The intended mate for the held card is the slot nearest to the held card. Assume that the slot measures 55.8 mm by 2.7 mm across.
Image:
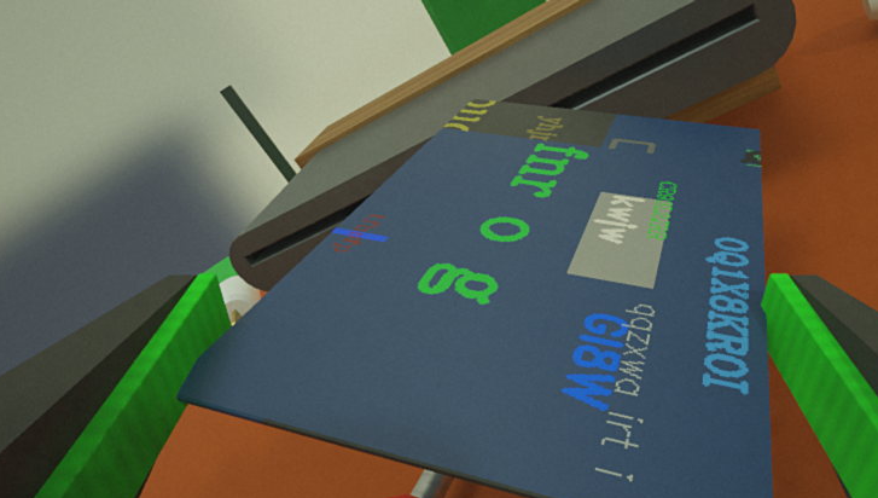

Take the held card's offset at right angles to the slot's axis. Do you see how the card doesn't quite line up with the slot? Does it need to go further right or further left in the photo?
It needs to go further right.
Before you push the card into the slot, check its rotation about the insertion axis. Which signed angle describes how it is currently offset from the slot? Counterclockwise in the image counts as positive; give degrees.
-29.1°
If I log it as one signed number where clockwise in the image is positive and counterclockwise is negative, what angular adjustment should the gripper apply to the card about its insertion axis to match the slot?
-29.1°
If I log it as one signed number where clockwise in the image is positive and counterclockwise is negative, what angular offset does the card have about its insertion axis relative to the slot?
29.1°
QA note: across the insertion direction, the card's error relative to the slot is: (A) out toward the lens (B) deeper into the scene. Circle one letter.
B
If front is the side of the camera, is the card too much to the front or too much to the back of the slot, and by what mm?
Too much to the back, 1.4 mm.
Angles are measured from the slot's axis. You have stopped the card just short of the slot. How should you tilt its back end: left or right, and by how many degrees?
Right, 10.8°
